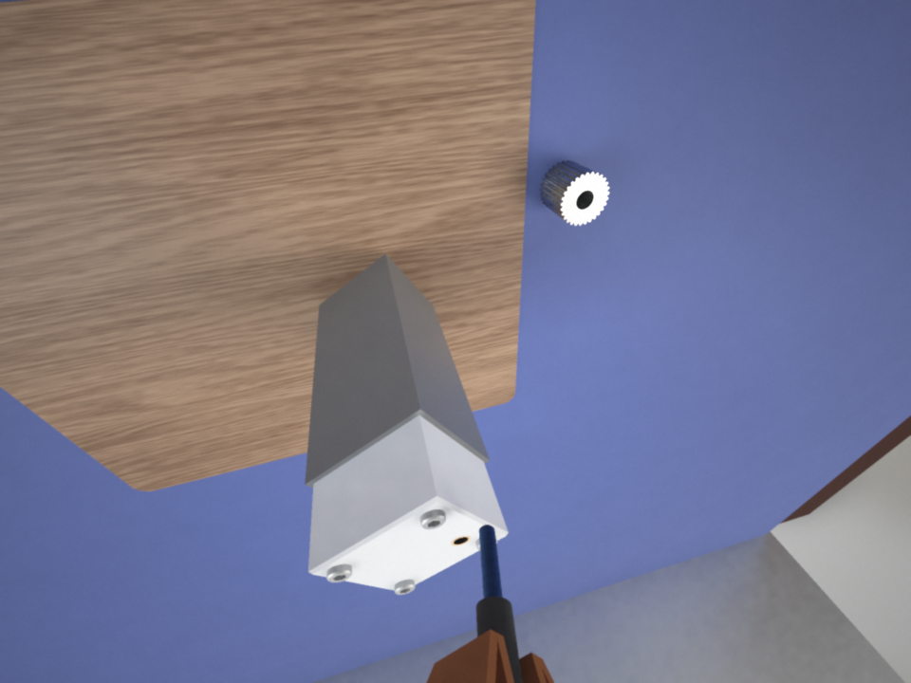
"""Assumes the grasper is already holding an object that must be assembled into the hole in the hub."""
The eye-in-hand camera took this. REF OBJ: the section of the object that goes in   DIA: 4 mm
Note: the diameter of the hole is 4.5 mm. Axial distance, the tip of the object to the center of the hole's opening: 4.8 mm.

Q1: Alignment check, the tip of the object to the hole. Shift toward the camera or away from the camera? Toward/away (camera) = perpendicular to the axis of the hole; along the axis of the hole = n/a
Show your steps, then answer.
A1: Tip at x=486, y=528, hole at x=460, y=540
Gap along the axis ≈ 4.8 mm
Pushed straight in, it lands at x=480, y=509
Its miss has a component of 23.4 px toward the camera
Scale that way ≈ 1.55 px/mm
Offset = 23.4 / 1.55 = 15.1 mm
=> Away
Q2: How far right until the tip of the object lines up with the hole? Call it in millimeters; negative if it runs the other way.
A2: -7.4
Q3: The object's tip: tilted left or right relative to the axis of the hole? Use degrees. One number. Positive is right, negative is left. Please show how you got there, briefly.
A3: Tip at x=486, y=528
20 mm back along its center line: x=495, y=618
If it were straight, that would be at x=516, y=626
The difference has a component of 19.4 px left
At about 4.97 px/mm, that's 19.4 / 4.97 = 3.9 mm
Its rear end leans asin(3.9 / 20) = 11° that way, so its tip points right
=> +11
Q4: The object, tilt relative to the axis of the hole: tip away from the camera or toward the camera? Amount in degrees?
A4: Away, 17°
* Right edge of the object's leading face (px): x=492, y=527
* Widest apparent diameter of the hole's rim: 16 px
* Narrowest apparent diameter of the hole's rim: 6 px
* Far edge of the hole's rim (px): x=461, y=543
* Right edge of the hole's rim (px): x=468, y=538
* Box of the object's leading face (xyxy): [481, 524, 492, 532]
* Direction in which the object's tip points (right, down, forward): [0.01, -0.40, 0.92]
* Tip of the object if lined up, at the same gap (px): x=465, y=559
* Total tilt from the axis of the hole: 21°
